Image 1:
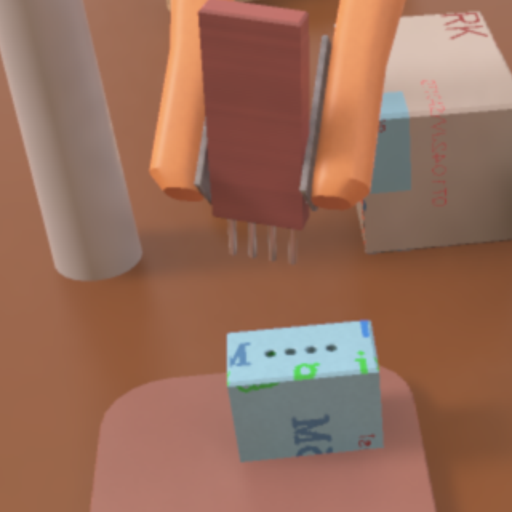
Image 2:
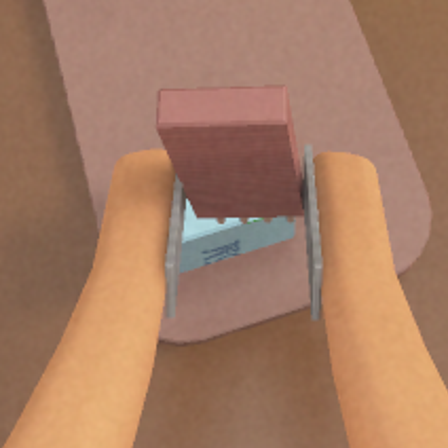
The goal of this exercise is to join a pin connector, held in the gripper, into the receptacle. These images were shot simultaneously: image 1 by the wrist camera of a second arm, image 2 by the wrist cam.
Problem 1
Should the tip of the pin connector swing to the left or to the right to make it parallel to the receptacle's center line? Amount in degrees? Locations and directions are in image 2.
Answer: 5° left
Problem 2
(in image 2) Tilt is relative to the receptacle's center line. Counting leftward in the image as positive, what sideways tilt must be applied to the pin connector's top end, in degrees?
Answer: -5°
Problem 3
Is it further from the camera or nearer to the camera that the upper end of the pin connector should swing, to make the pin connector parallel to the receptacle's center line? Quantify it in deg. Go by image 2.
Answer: 1° nearer
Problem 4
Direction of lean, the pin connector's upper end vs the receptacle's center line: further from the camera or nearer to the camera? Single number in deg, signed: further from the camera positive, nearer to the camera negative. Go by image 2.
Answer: 1
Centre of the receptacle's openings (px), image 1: (301, 350)
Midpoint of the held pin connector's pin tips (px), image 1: (263, 257)
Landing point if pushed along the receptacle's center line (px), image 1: (270, 315)
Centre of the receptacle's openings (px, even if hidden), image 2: (208, 186)
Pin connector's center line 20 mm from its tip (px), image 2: (235, 152)
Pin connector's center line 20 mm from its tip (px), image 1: (257, 108)
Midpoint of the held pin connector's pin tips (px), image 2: (256, 219)
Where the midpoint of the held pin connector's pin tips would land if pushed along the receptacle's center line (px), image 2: (256, 242)
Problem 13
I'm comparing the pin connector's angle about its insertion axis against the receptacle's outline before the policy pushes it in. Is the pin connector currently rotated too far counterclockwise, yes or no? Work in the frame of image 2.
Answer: No.
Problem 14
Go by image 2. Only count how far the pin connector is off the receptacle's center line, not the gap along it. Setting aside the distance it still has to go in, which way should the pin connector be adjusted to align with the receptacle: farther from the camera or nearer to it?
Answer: Farther
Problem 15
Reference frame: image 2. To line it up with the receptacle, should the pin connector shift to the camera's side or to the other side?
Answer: the other side
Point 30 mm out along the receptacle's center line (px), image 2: (193, 83)
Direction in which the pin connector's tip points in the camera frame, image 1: [-0.07, 0.73, 0.68]
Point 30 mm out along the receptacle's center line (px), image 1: (275, 125)
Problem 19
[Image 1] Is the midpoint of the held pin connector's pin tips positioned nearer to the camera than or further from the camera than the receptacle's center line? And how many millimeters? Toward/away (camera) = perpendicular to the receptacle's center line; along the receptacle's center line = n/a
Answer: 8.2 mm further
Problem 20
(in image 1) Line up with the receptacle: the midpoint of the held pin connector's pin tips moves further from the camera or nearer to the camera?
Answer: Nearer
